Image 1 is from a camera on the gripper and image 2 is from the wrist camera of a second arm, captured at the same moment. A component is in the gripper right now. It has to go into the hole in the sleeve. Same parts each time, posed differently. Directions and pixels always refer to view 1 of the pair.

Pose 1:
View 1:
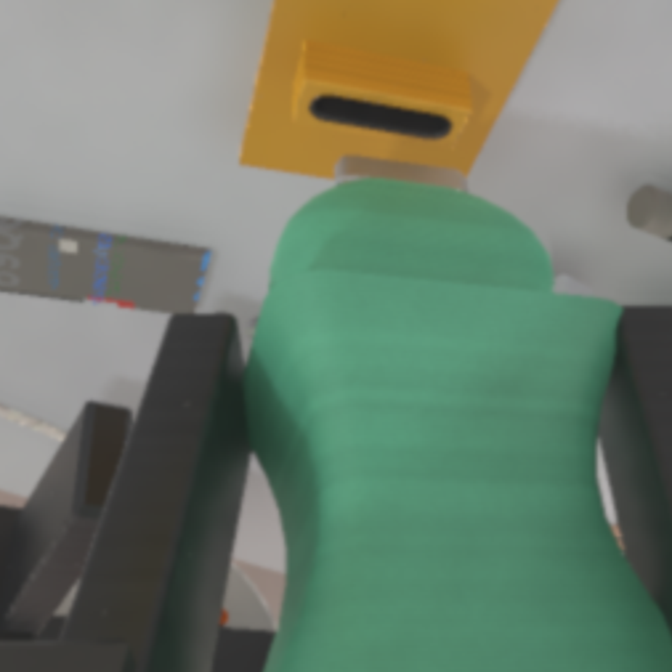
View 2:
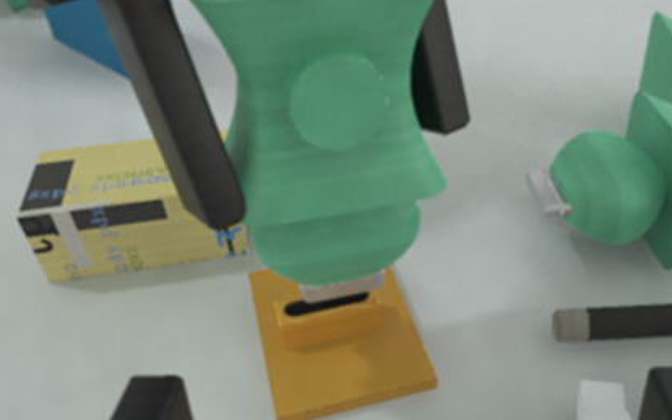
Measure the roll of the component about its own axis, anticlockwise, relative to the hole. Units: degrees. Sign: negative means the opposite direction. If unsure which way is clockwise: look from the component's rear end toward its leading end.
0

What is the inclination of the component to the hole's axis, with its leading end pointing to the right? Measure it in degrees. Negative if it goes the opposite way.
-2

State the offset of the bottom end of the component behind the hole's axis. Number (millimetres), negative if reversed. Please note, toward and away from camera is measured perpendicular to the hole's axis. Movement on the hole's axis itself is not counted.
5

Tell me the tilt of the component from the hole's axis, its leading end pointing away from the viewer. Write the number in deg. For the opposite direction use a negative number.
2

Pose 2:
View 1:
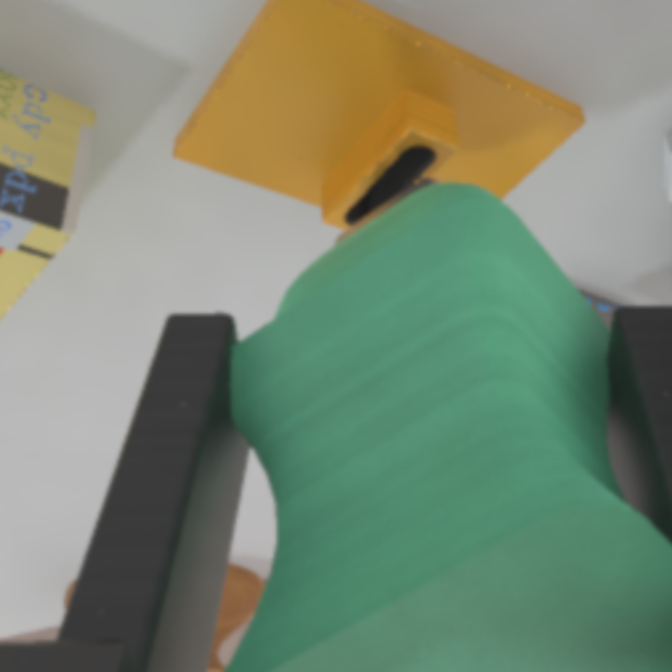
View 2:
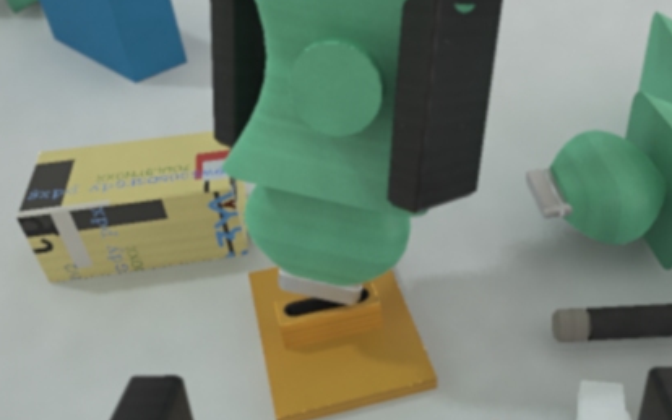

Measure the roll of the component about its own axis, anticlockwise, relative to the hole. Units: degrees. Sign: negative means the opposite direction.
-23

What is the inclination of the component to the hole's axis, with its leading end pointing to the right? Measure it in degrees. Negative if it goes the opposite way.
-4

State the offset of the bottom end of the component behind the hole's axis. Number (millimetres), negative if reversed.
2

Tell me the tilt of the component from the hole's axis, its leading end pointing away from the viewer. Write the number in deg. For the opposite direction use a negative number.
16

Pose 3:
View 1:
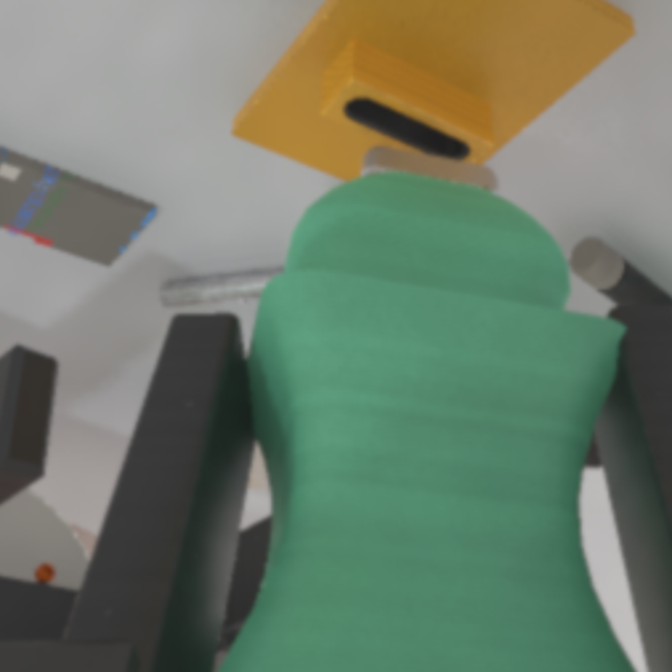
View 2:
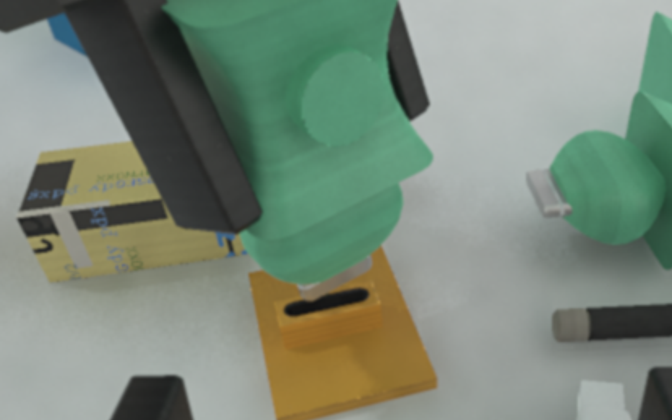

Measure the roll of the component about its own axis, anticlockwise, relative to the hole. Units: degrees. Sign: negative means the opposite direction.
20

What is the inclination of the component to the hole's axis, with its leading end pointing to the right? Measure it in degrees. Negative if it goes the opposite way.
2

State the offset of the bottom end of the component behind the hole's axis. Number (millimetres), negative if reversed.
1

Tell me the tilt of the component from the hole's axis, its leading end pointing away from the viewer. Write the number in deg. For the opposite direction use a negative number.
2

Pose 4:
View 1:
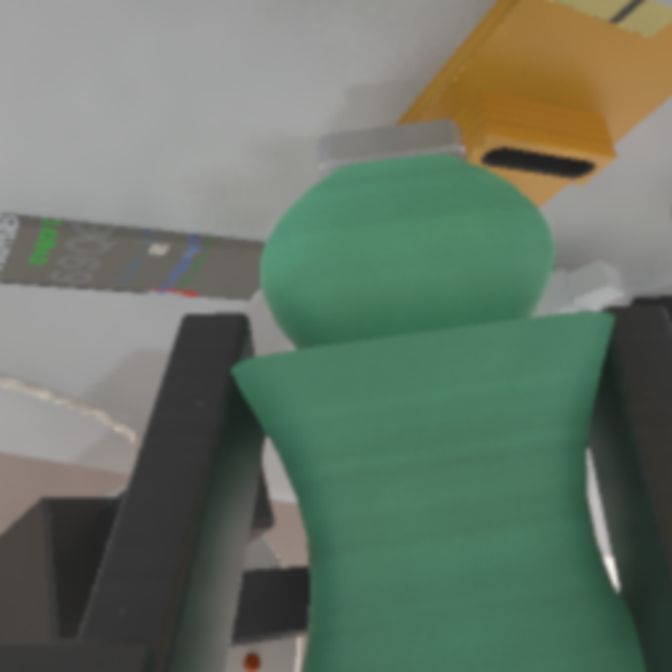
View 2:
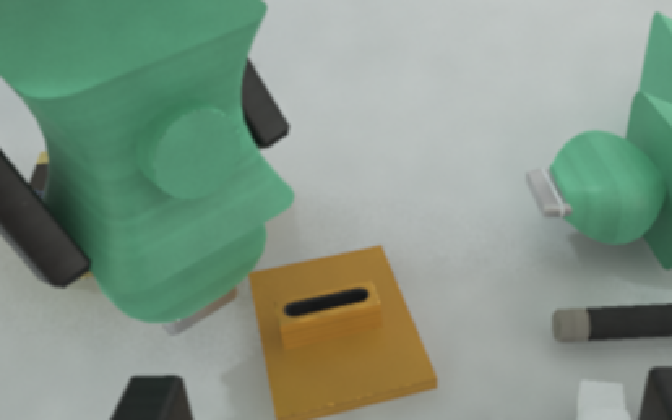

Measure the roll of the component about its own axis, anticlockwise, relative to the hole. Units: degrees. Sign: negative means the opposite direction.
29

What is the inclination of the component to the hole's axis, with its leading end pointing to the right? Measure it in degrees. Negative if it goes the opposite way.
2

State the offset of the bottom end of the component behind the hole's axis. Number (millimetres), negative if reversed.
-23

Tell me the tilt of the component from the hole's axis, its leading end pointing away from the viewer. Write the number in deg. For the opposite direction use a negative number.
-5
